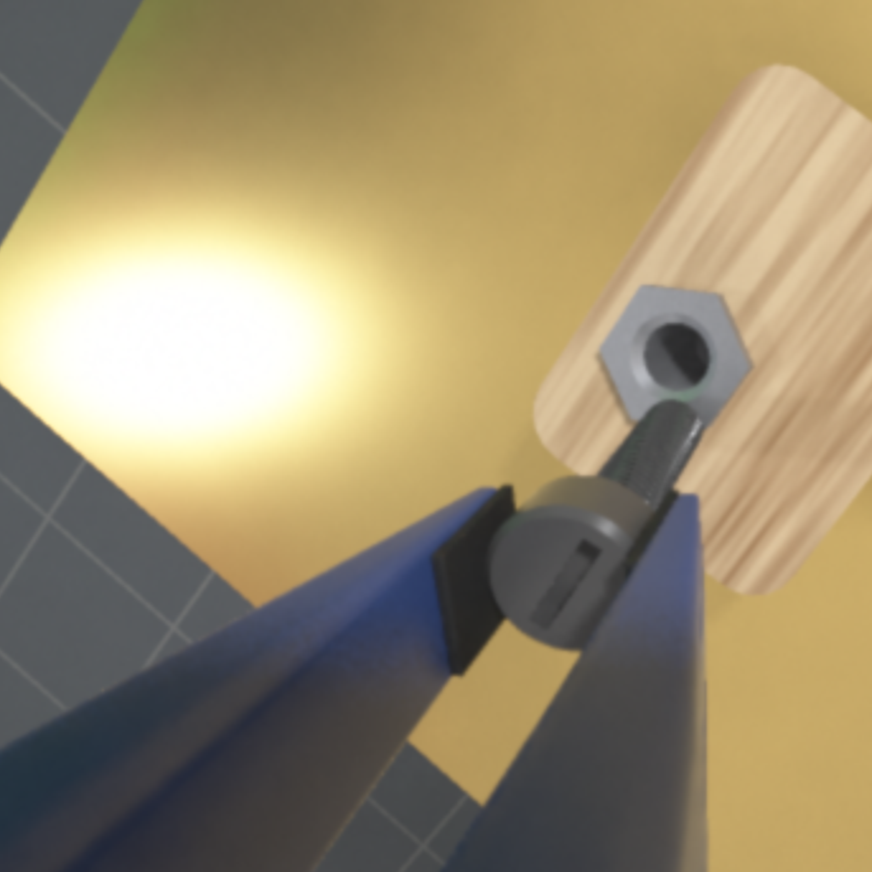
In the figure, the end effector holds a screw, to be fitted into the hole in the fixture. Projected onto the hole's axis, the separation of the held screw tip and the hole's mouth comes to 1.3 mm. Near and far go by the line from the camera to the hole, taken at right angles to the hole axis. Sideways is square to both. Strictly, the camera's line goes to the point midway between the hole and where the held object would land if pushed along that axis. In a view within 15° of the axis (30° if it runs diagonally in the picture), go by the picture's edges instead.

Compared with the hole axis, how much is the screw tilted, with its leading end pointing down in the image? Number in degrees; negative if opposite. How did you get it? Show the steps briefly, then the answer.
Leading end at x=673, y=426
50 mm back along its center line: x=591, y=546
If it were straight, that would be at x=558, y=484
The difference has a component of 70.9 px down in the image
At about 6.92 px/mm, that's 70.9 / 6.92 = 10.2 mm
Its tail end leans asin(10.2 / 50) = 12° that way, so its leading end points up in the image
Answer: -12

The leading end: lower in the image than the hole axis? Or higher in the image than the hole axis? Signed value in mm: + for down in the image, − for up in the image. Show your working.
Leading end at x=673, y=426, hole at x=673, y=358
Gap along the axis ≈ 1.3 mm
Pushed straight in, it lands at x=675, y=425
Its miss has a component of 63.9 px down in the image
Scale that way ≈ 5.19 px/mm
Offset = 63.9 / 5.19 = 12.3 mm
Answer: +12.3

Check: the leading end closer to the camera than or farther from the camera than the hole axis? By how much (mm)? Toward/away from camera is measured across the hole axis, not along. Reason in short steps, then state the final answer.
Leading end at x=673, y=426, hole at x=673, y=358
Gap along the axis ≈ 1.3 mm
Pushed straight in, it lands at x=675, y=425
Its miss has a component of 23.5 px farther from the camera
Scale that way ≈ 4.89 px/mm
Offset = 23.5 / 4.89 = 4.8 mm
Answer: 4.8 mm farther
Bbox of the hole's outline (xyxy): [639, 322, 707, 392]
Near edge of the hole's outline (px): x=704, y=345
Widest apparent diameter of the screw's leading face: 60 px
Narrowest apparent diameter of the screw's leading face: 54 px
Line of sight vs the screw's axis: 25°
